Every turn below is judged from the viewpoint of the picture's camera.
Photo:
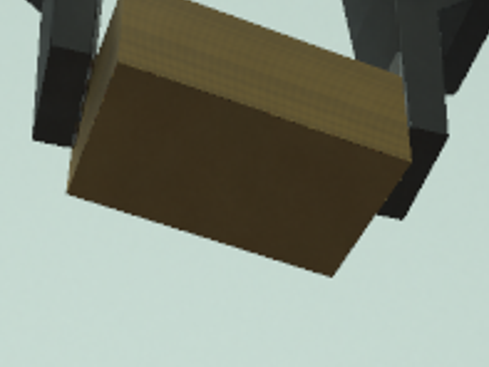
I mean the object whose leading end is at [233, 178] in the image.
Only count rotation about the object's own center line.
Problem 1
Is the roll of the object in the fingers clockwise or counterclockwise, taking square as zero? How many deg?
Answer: 7° clockwise

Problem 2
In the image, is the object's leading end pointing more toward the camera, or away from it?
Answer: Toward

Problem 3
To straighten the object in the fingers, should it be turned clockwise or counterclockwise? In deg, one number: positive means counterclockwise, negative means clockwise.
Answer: +7
